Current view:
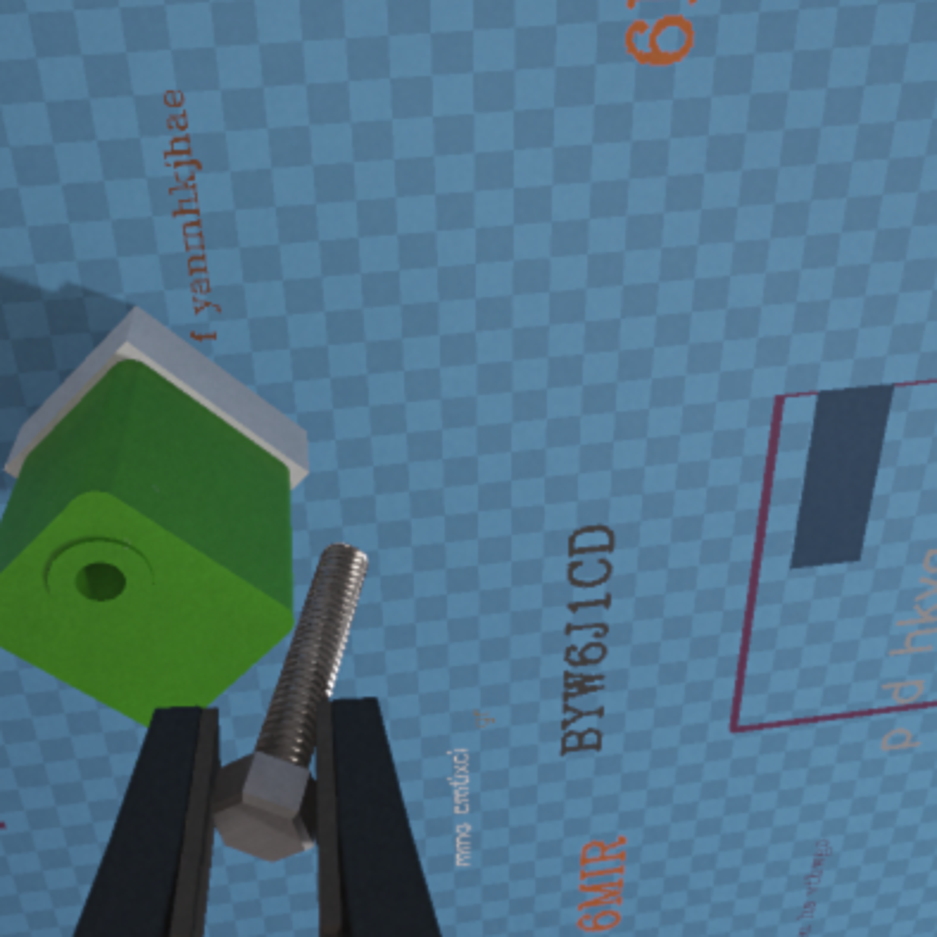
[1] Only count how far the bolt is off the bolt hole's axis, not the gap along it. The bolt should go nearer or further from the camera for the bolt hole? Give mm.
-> Further, 25.8 mm.
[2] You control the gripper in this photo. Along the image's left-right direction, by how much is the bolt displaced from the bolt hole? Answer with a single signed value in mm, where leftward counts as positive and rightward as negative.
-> -41.4 mm
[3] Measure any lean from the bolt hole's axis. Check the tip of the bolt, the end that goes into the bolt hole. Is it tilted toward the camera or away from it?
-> Toward the camera
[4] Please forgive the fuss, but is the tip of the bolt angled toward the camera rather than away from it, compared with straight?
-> Yes
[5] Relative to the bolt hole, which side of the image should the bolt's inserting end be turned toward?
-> Left
